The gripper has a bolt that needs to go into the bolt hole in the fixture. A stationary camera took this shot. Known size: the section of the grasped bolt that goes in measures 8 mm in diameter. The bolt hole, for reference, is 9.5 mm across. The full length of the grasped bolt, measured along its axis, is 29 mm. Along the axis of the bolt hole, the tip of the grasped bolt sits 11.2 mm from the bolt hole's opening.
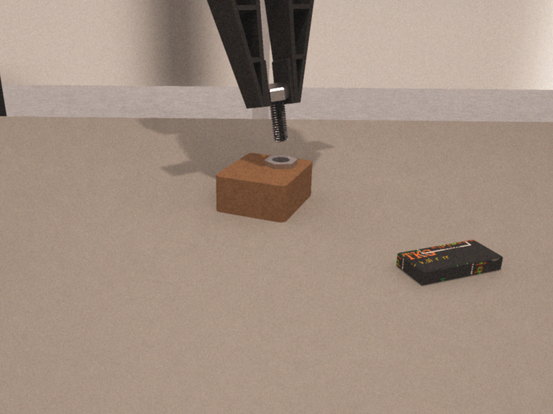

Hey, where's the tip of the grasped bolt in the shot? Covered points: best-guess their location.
(281, 139)
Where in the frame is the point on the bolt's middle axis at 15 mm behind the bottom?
(277, 112)
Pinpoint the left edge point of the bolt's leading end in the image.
(273, 140)
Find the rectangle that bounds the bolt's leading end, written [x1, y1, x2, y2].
[273, 137, 288, 142]
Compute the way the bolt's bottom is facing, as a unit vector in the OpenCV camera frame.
[0.13, 0.88, 0.45]
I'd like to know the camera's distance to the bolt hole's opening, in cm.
30.3 cm
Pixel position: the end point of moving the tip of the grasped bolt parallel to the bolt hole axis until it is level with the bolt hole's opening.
(280, 160)
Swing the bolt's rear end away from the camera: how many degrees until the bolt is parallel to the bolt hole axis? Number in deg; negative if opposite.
5
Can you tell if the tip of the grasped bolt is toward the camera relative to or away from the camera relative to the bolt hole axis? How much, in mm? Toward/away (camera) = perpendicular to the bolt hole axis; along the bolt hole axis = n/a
1 mm toward
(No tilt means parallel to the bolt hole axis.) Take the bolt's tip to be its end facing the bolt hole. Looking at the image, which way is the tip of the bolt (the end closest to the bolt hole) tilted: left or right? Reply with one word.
right
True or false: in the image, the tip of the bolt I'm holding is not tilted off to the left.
True
